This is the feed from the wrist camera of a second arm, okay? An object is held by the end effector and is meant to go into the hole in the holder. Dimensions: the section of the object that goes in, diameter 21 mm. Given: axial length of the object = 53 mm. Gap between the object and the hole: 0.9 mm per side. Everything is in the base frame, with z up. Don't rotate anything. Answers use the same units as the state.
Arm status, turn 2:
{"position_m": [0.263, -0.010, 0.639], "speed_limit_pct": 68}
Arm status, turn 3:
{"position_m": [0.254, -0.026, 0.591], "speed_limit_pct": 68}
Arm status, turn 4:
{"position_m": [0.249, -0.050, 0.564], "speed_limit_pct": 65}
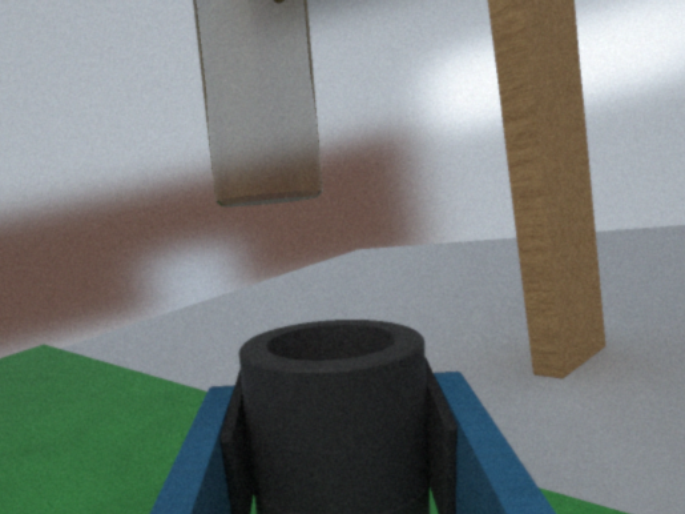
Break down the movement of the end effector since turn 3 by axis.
[-0.005, -0.024, -0.027]
